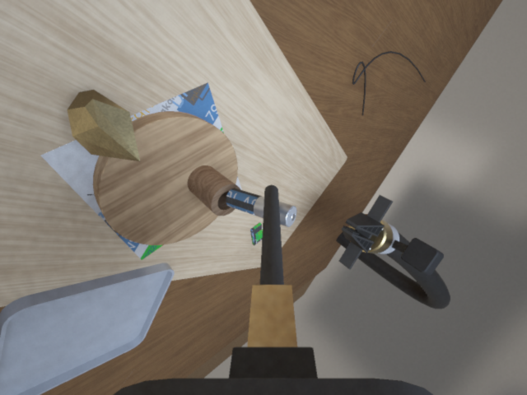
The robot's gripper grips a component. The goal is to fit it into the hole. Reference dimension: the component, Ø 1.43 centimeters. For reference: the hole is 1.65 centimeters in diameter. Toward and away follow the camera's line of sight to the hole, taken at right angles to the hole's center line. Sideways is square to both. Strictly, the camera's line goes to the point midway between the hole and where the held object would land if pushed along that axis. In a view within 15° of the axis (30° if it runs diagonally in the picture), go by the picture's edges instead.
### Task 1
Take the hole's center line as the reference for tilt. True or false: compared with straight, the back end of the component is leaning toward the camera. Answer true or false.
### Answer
false
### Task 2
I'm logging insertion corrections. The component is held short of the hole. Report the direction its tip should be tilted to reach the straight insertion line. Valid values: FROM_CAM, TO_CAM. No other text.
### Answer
FROM_CAM
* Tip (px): (232, 197)
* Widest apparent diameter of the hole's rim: 22 px
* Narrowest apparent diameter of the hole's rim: 15 px
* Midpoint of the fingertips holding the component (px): (271, 205)
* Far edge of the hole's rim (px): (232, 205)
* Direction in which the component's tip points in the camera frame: [-0.84, -0.24, 0.49]
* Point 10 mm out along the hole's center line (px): (234, 206)
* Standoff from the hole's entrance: 4.4 mm
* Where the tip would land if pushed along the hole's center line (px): (228, 194)
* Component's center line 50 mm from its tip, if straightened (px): (278, 234)
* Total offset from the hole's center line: 4.9 mm
